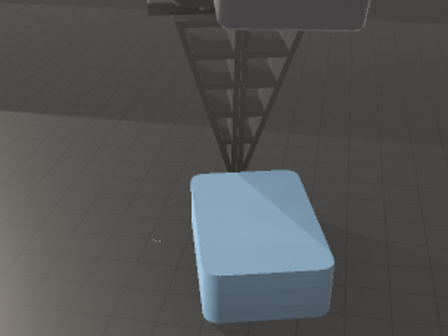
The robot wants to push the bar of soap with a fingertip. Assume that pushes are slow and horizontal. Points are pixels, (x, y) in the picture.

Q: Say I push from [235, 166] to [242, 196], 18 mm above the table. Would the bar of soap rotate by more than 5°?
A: No
